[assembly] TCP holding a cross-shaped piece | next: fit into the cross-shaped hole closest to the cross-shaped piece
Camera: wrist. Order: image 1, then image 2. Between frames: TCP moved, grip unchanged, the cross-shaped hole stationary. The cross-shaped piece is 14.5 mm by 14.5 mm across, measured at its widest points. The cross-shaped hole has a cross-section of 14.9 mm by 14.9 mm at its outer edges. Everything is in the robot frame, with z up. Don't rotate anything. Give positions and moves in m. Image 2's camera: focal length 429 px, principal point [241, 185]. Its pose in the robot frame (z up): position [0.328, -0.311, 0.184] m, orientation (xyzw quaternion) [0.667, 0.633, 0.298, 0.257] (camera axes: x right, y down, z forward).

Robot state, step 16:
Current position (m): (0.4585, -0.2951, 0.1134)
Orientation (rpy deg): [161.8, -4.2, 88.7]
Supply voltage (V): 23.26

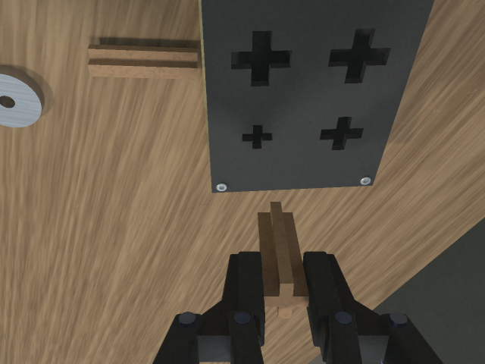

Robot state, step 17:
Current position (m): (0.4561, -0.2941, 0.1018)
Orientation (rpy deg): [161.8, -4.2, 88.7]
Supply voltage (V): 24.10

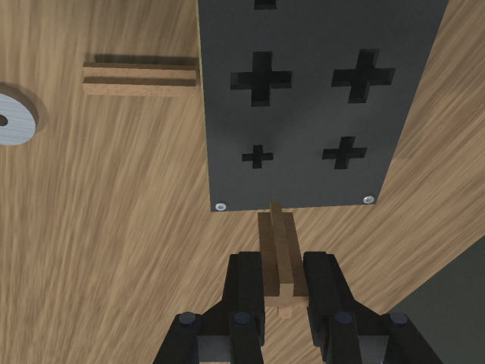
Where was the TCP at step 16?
(0.4585, -0.2951, 0.1134)
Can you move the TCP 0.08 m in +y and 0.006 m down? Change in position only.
(0.0000, 0.0800, -0.0060)
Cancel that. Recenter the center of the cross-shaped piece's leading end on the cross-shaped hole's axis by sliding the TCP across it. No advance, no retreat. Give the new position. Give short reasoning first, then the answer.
Now at (0.4561, -0.2941, 0.1018)
Move by (-0.0017, -0.0036, 0.0000)
x: 0.4561 - 0.0017 = 0.4544
y: -0.2941 - 0.0036 = -0.2977
z: 0.1018 + 0.0000 = 0.1018
Answer: (0.4544, -0.2977, 0.1018)
